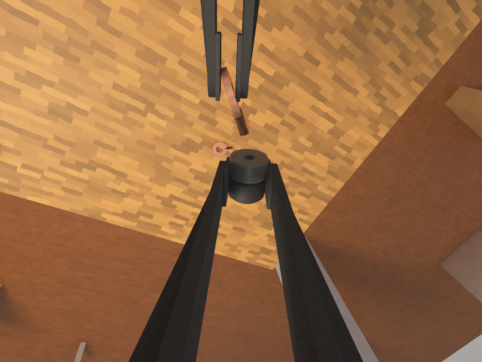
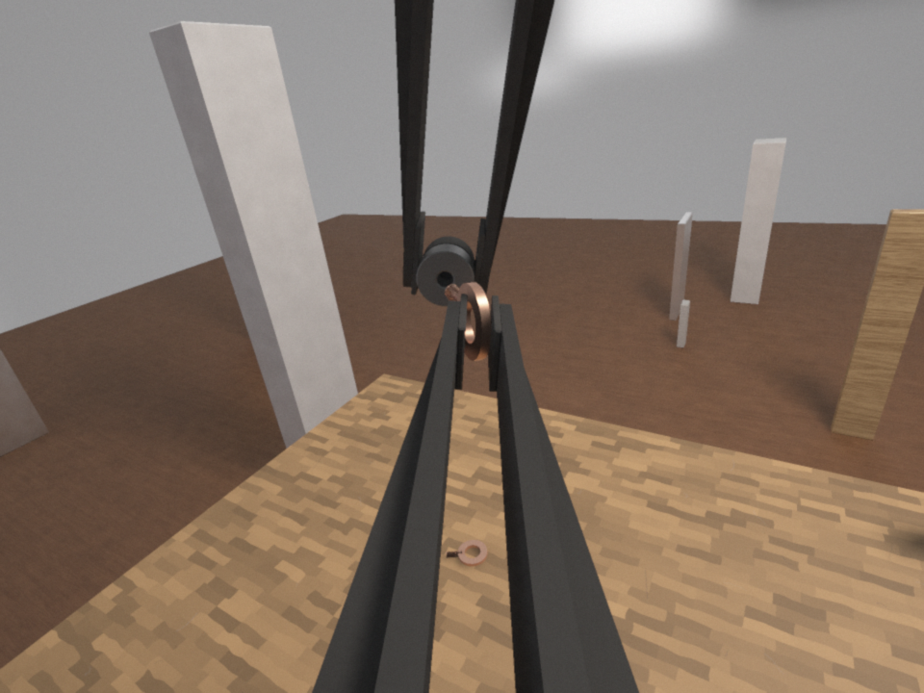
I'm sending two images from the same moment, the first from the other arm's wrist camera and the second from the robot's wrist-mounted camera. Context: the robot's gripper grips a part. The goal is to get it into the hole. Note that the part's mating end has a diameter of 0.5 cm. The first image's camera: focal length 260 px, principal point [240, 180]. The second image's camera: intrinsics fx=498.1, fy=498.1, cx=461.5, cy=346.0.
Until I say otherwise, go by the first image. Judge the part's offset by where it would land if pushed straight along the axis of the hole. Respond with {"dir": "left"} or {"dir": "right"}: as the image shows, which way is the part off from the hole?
{"dir": "left"}
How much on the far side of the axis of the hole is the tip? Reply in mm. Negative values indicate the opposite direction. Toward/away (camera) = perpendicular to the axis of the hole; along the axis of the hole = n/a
-0.6
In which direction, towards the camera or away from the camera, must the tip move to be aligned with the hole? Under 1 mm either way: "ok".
ok
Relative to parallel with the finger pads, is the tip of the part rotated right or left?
Right
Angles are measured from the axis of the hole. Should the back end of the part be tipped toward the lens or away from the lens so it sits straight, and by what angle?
Toward the lens, 6°
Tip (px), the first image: [244, 134]
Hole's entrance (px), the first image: [249, 156]
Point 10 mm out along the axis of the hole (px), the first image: [250, 138]
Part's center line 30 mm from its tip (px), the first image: [224, 71]
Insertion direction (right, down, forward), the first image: [-0.05, 0.85, 0.53]
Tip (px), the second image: [452, 290]
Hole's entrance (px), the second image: [445, 279]
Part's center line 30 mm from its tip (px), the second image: [484, 338]
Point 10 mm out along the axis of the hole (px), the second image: [443, 289]
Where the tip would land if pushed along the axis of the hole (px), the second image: [453, 279]
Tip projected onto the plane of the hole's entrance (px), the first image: [243, 156]
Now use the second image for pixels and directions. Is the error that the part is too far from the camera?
No
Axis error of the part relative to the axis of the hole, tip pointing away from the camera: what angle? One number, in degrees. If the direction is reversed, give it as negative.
-4
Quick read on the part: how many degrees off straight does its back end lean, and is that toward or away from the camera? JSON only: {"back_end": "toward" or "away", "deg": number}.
{"back_end": "away", "deg": 4}
